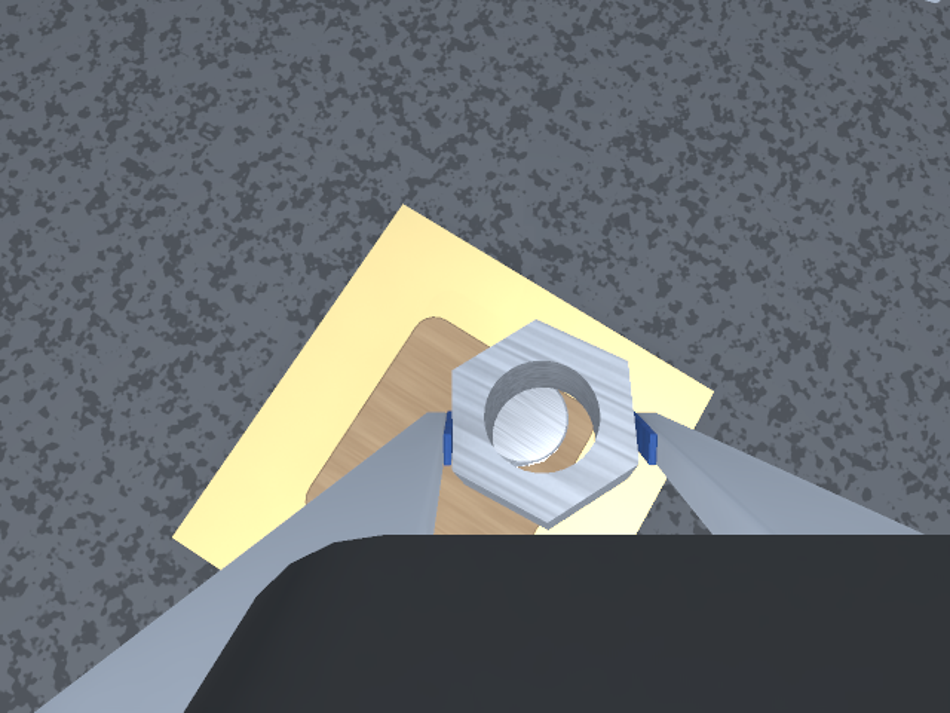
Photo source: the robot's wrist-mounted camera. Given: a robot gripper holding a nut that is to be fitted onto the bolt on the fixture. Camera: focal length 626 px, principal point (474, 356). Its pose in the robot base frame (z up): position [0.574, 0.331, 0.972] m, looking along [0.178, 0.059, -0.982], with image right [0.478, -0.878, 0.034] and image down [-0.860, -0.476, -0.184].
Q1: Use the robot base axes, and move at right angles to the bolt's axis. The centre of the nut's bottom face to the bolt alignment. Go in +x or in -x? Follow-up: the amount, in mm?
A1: +x, 2.2 mm
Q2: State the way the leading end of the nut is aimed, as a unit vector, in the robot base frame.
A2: [-0.07, -0.21, -0.98]
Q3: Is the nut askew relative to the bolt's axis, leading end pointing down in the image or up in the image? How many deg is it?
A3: down, 9°
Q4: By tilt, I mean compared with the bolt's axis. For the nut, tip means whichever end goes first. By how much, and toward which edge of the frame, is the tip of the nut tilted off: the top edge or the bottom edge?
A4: 9° toward the bottom edge
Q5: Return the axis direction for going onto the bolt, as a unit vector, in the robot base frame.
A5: [0.00, 0.00, -1.00]
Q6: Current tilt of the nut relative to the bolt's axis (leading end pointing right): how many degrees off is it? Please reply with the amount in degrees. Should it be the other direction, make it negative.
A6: 9
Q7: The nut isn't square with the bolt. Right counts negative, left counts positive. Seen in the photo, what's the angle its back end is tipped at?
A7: 9°
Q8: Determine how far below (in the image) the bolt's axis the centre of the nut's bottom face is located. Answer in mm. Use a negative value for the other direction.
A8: 4.8
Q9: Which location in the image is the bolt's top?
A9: (523, 417)
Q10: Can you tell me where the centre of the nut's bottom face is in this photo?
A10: (542, 435)
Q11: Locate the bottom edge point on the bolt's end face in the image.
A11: (524, 461)
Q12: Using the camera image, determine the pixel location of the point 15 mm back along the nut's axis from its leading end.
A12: (541, 421)
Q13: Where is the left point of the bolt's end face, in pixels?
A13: (480, 417)
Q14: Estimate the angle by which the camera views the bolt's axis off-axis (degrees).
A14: 8°
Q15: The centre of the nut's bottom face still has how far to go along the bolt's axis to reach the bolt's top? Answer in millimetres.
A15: Can't tell exactly from nearly end-on: about 0 to 13 mm. A side view would help.
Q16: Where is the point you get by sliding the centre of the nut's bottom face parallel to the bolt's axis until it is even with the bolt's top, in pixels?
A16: (540, 437)
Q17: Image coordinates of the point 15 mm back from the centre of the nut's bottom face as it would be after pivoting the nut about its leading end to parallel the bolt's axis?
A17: (552, 431)
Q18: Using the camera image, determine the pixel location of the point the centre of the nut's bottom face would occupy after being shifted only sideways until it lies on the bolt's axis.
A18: (525, 416)
